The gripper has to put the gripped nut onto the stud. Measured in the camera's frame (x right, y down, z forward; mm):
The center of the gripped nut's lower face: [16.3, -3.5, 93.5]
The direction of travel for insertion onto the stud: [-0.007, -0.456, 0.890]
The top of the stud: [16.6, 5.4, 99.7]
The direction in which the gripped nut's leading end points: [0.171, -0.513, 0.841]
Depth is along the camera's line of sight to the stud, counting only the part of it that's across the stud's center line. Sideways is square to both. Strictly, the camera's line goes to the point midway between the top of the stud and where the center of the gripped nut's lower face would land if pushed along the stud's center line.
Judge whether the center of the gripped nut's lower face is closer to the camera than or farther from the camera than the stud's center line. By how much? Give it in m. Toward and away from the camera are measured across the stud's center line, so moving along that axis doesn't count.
Closer, 0.0102 m

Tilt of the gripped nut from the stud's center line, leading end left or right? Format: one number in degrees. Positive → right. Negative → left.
11

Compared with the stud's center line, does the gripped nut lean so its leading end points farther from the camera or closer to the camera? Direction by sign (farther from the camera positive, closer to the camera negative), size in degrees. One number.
0

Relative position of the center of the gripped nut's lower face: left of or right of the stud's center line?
Right
